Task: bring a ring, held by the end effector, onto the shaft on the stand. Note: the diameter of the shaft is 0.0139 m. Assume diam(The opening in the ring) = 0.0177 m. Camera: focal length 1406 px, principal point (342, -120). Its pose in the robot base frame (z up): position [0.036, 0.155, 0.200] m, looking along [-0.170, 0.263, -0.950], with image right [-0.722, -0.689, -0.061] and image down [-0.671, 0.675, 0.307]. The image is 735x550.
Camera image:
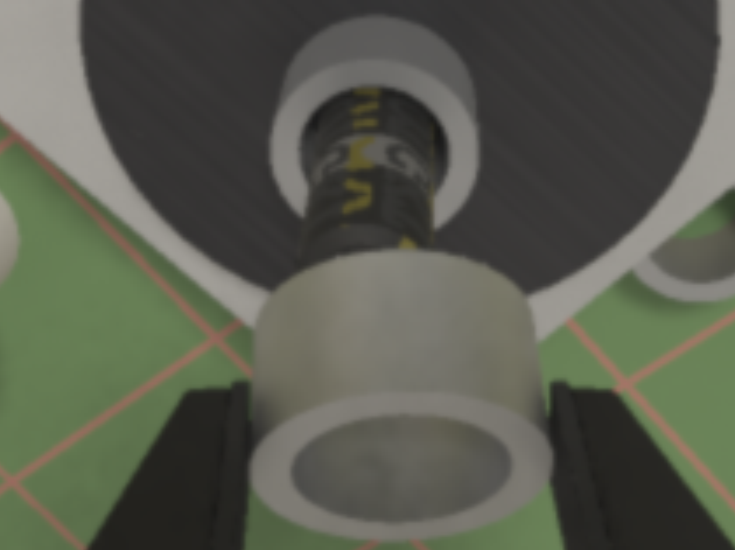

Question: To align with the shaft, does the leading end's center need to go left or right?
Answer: left
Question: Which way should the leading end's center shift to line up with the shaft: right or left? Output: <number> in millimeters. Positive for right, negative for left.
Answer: -3.1
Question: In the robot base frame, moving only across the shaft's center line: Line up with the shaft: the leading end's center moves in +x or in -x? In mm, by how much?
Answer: -x, 1.8 mm
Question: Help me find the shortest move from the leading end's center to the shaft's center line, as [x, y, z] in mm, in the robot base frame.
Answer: [-1.8, 6.8, 0.0]
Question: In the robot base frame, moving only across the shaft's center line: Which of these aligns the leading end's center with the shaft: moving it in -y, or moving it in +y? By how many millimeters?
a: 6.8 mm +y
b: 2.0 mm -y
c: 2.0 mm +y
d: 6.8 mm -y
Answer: a
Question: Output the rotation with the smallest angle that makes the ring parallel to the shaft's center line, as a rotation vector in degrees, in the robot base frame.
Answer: [13, 19, 0]
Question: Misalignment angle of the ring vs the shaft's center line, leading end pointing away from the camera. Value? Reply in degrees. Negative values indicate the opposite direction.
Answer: -22
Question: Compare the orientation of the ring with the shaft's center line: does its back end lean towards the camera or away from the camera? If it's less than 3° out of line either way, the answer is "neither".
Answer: away
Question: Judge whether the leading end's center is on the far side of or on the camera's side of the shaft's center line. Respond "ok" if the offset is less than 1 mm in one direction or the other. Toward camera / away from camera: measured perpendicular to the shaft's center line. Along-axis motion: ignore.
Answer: camera's side
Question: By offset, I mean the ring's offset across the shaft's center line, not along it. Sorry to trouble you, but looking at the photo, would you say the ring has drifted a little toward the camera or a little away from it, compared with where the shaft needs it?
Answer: toward
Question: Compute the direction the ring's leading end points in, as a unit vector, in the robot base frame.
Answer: [0.32, -0.22, -0.92]
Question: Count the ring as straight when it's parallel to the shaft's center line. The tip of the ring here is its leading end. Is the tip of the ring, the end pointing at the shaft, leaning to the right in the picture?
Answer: No
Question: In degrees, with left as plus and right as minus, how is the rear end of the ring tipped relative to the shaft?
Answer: -6°
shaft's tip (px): (362, 293)
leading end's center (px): (393, 329)
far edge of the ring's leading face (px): (382, 402)
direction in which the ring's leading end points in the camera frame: [-0.02, -0.65, 0.76]
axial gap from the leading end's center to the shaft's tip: 14.2 mm
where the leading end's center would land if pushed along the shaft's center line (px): (397, 239)
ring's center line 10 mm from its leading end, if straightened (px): (390, 406)
